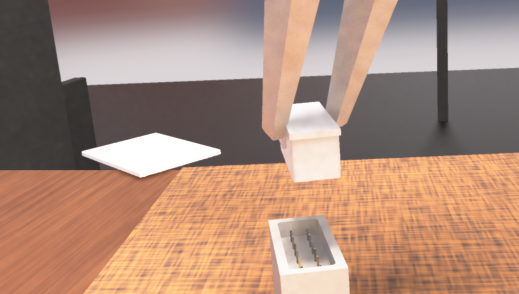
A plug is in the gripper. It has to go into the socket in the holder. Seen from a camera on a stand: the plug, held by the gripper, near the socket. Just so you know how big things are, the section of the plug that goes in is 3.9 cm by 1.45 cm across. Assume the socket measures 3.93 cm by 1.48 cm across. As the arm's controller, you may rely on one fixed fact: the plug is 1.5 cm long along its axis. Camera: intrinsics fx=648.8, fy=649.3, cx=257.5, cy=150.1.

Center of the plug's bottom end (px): [308, 162]
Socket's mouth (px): [304, 241]
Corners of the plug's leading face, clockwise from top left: [280, 148], [321, 144], [341, 178], [293, 183]
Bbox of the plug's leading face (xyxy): [280, 144, 341, 183]
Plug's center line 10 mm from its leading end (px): [306, 132]
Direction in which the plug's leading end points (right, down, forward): [0.08, 0.96, 0.27]
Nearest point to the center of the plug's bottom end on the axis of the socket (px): [298, 163]
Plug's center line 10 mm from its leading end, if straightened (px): [306, 132]
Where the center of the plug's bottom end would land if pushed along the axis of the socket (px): [313, 241]
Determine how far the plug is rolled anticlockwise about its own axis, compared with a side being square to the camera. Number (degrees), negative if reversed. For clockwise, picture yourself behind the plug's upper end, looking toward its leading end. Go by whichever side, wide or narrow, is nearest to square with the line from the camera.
6.9
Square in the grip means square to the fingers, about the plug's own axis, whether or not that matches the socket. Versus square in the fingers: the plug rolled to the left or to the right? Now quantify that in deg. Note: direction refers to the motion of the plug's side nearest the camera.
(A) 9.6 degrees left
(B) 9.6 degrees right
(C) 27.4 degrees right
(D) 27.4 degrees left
D
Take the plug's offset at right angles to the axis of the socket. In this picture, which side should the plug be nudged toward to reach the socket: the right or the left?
It should be nudged toward the left.
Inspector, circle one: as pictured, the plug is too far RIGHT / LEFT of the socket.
Right
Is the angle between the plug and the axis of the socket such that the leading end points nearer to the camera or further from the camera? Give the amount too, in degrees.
0.1 degrees further
